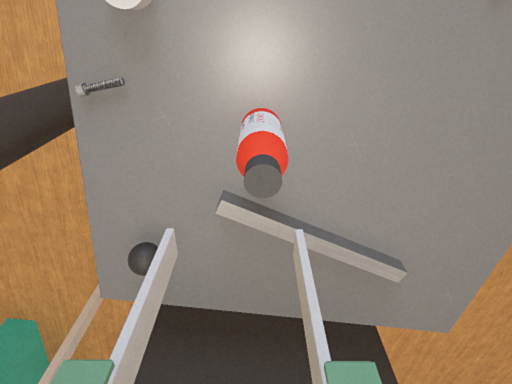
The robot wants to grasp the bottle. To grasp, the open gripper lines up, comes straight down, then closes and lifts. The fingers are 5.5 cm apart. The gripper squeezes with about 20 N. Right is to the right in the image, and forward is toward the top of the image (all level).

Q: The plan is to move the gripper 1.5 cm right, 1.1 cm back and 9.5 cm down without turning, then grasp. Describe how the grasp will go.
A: It's held firmly, and lifts cleanly.
